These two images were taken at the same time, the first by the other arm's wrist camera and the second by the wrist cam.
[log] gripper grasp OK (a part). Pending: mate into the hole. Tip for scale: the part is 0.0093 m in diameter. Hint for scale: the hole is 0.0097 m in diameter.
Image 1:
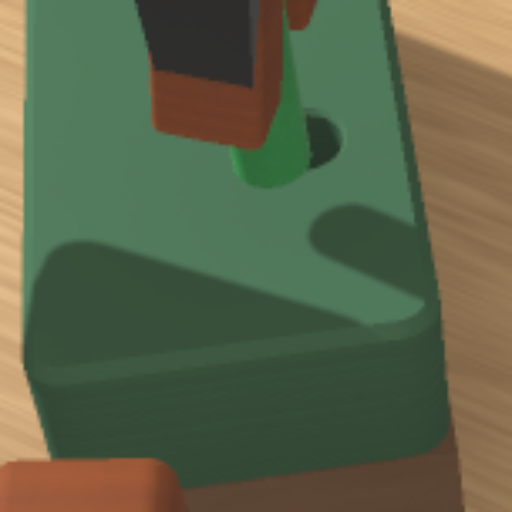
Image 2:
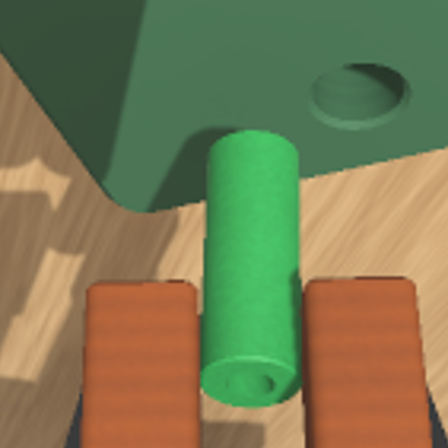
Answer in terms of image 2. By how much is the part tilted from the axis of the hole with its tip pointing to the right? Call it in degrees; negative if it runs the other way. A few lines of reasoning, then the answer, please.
Tip at [253, 159]
20 mm back along its center line: [250, 332]
If it were straight, that would be at [260, 334]
The difference has a component of 9.5 px to the left
At about 10.89 px/mm, that's 9.5 / 10.89 = 0.9 mm
Its back end leans asin(0.9 / 20) = 3° that way, so its tip points to the right
Final answer: 3
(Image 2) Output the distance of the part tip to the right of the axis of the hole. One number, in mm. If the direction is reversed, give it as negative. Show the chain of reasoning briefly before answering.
Tip at [253, 159], hole at [358, 97]
Gap along the axis ≈ 8.0 mm
Pushed straight in, it lands at [250, 98]
Its miss has a component of 107.9 px to the left
Scale that way ≈ 9.49 px/mm
Offset = 107.9 / 9.49 = 11.4 mm
Final answer: -11.4
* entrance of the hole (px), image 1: [303, 138]
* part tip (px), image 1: [272, 158]
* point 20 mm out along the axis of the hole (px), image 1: [287, 19]
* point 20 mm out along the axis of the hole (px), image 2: [376, 258]
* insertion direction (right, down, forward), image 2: [0.00, -0.75, 0.66]
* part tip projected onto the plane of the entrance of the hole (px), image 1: [279, 204]
